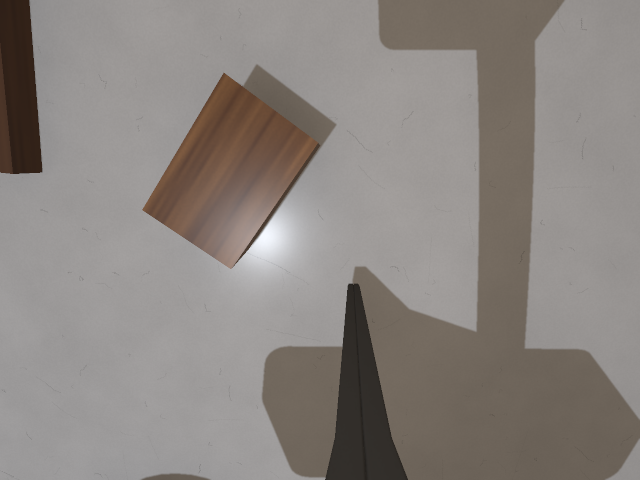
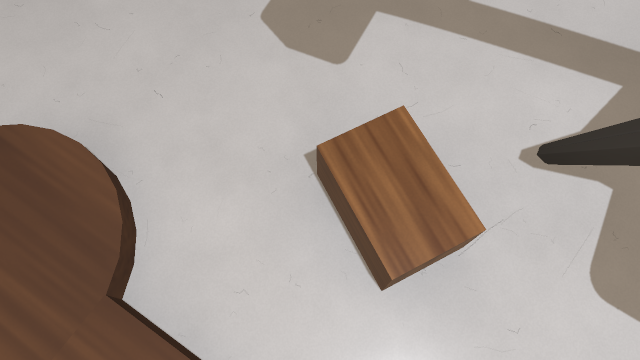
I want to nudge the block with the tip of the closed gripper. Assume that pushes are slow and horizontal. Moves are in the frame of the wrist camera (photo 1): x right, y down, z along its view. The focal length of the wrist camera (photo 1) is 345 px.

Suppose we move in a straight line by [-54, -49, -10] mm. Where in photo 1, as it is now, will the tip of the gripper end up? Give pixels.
[212, 161]

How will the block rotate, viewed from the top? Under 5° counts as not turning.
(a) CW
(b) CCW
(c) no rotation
a
